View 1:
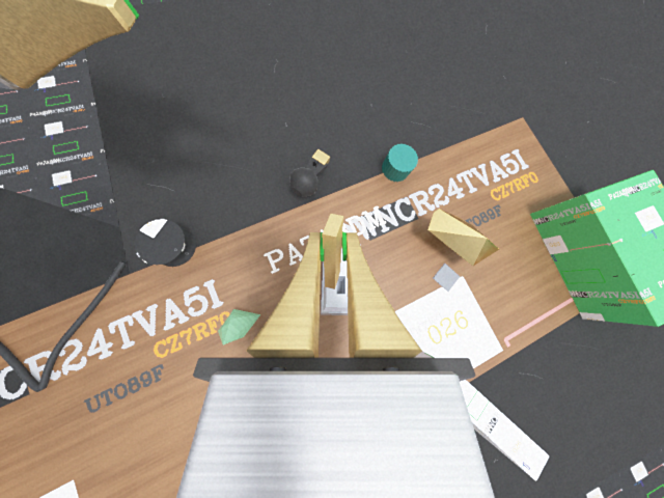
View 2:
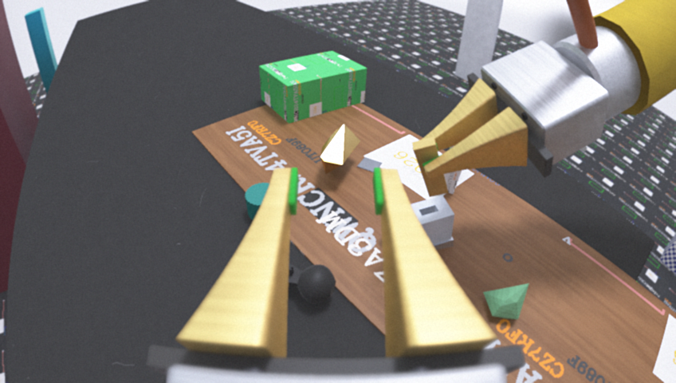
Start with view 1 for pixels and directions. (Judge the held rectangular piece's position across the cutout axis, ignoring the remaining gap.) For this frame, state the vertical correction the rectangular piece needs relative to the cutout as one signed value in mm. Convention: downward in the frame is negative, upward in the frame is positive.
+2.2 mm
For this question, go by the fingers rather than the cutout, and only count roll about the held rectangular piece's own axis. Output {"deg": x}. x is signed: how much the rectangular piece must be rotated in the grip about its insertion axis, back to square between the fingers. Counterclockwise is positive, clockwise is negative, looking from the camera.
{"deg": 16}
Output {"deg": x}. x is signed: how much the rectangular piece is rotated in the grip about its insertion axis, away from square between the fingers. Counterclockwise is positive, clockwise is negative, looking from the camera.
{"deg": -16}
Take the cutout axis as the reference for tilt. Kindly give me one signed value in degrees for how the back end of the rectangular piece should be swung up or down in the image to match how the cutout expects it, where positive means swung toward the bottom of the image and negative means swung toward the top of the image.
+16°
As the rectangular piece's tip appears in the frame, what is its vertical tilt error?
Tip tilted down
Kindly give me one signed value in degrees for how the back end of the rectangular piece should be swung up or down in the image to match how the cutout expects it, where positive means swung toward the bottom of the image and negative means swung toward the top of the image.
+16°
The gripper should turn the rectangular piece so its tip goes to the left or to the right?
So the tip goes to the left.
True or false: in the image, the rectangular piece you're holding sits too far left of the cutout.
True
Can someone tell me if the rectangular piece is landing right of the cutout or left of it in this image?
It's landing left of it.
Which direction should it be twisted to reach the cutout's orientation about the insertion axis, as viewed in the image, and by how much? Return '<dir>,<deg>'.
counterclockwise,16
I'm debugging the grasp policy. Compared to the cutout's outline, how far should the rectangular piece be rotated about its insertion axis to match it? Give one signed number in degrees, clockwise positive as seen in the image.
-16°
